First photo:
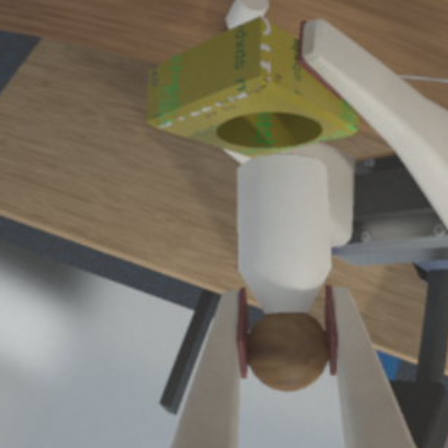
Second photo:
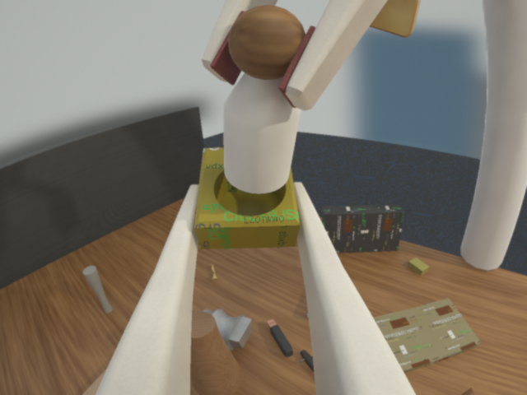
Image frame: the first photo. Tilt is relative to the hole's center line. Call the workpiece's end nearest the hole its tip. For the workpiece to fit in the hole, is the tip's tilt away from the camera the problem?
Yes

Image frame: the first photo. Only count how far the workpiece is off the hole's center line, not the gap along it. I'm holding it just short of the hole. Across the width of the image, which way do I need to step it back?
To the left.

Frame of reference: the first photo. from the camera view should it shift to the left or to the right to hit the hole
to the left
